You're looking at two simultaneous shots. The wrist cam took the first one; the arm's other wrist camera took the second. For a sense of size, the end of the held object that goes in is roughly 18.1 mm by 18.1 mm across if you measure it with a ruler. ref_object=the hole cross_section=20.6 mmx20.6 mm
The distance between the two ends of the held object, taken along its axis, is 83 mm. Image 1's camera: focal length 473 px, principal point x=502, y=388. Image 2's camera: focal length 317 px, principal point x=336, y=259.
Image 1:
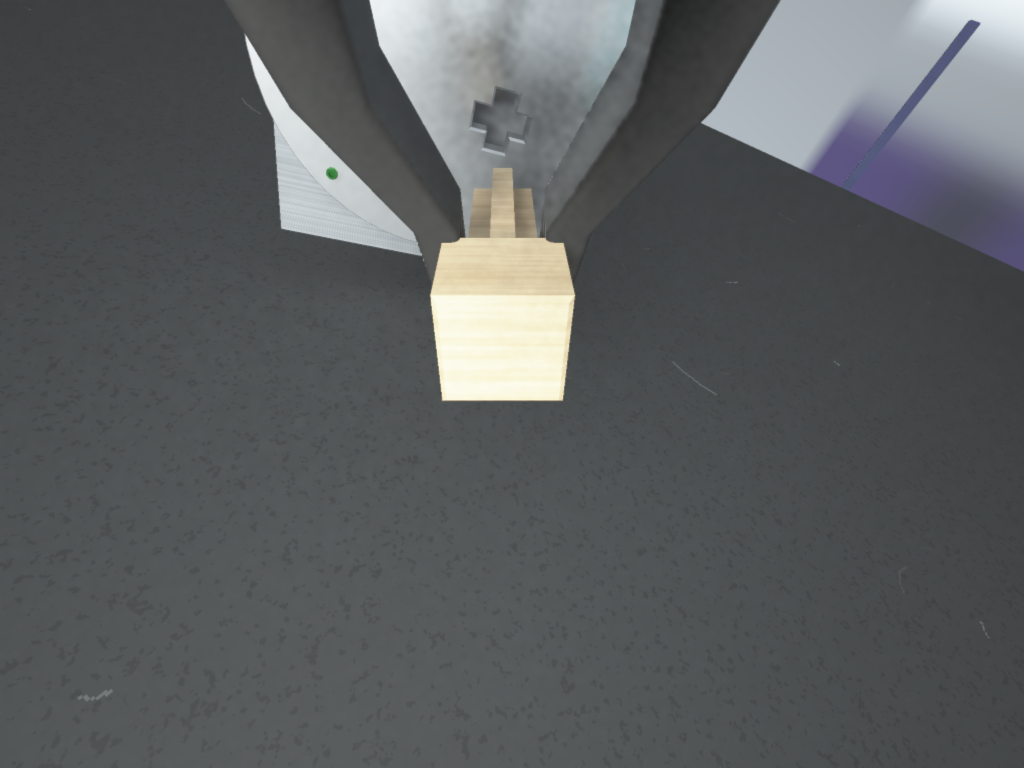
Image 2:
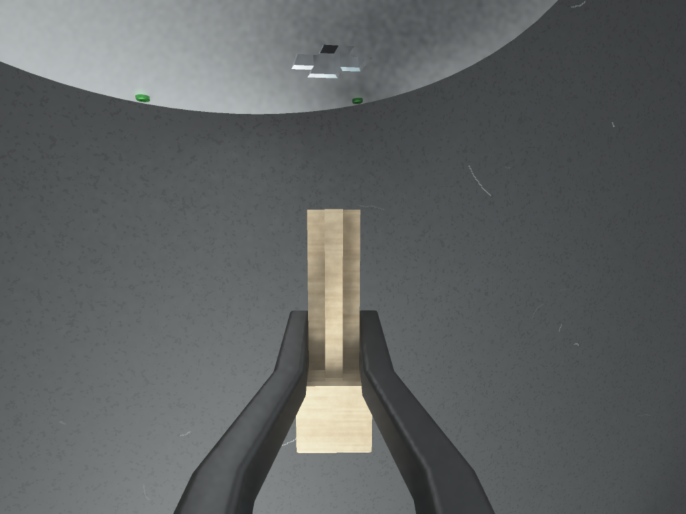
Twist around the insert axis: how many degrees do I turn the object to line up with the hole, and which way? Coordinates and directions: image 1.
15°, clockwise
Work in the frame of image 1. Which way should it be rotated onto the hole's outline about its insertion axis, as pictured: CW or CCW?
CW
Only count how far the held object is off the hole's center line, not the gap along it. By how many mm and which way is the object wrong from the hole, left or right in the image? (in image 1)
3.6 mm left
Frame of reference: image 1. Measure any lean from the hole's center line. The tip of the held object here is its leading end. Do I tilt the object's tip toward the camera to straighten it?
Yes.
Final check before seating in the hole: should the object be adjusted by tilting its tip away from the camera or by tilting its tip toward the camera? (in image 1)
It should be adjusted by tilting its tip 5° toward the camera.
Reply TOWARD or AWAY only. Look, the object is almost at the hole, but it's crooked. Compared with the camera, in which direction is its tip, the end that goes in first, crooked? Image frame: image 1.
AWAY
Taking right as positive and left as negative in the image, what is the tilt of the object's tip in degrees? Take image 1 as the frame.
3°
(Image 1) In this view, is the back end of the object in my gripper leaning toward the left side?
Yes
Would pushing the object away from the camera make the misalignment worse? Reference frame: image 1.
Yes
